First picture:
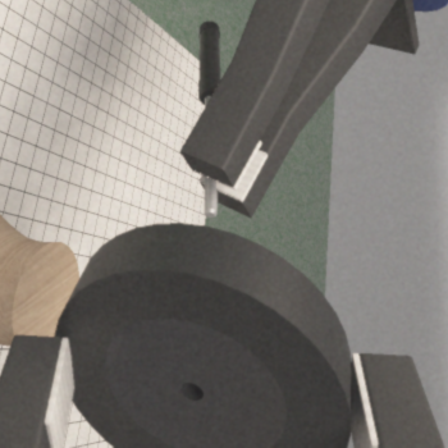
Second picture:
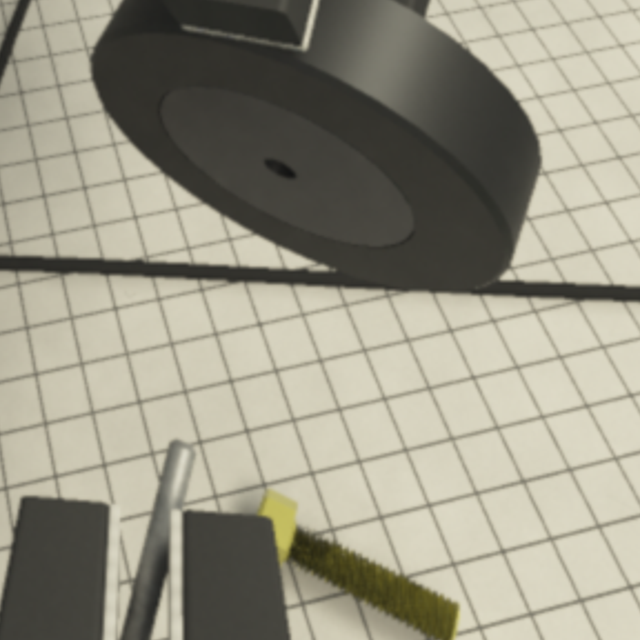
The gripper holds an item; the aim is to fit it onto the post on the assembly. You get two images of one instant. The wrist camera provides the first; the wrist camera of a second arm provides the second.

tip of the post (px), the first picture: [210, 215]
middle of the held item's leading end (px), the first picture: [206, 333]
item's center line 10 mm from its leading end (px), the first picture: [195, 379]
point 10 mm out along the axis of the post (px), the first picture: [210, 249]
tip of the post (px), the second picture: [184, 441]
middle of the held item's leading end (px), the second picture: [280, 168]
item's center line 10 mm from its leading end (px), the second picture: [309, 102]
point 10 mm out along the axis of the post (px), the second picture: [207, 349]
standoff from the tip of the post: 32.7 mm
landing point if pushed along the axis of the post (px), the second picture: [212, 452]
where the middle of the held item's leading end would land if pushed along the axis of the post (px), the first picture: [206, 205]
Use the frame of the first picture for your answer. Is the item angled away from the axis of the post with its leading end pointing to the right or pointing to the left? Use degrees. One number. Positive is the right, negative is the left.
12
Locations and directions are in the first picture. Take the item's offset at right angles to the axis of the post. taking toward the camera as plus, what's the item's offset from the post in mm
+3.2 mm
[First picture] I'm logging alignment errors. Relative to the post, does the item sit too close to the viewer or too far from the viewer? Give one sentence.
It sits too close to the viewer.
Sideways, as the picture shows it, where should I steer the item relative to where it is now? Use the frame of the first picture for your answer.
Further right
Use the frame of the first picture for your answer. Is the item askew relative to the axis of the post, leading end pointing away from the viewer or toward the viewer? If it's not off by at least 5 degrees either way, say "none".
away
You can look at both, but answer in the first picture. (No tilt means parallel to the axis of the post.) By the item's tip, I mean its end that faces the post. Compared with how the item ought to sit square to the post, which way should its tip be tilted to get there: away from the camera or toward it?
Toward it
